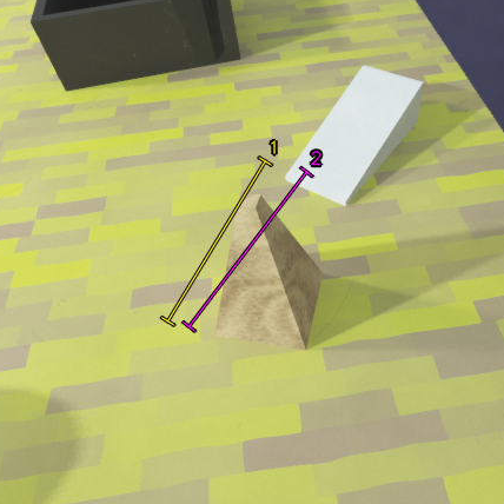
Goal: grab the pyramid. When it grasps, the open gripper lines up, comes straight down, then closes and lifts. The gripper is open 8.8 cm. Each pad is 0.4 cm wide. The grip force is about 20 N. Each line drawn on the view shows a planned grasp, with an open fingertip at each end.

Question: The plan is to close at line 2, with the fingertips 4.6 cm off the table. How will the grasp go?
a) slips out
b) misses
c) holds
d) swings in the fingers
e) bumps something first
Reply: c
